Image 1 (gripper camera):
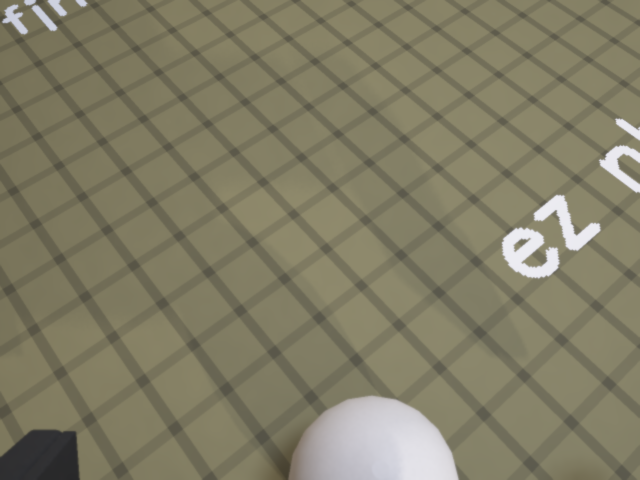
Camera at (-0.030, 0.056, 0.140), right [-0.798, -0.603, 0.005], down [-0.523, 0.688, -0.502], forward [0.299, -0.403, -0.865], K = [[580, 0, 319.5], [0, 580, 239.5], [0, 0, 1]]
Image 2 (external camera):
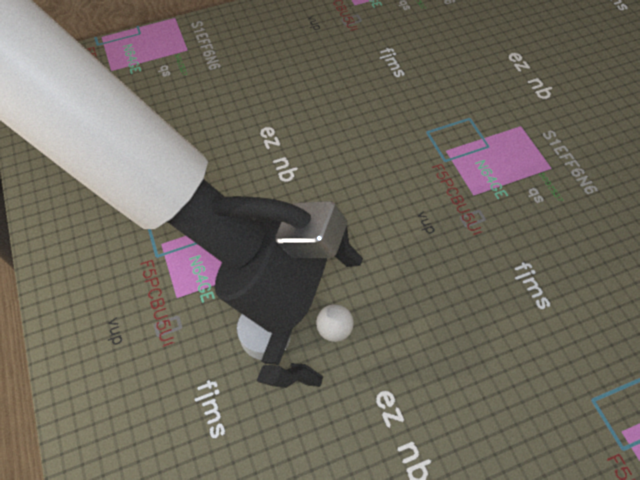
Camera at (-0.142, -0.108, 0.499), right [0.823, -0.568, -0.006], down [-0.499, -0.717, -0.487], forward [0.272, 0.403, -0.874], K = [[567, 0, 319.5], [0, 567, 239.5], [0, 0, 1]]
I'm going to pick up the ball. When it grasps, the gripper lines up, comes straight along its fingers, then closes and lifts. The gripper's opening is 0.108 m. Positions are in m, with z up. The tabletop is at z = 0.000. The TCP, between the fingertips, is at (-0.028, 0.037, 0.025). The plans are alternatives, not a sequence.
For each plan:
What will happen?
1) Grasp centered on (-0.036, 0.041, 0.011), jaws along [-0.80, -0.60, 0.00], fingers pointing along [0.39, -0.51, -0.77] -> It's held firmly, and lifts cleanly.
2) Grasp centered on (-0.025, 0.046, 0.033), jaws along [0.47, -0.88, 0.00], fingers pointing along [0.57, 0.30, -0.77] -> It slips out of the fingers as they lift.
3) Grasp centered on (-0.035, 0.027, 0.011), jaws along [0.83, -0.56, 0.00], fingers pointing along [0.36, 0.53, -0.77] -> A finger hits the cylinder on the way in.
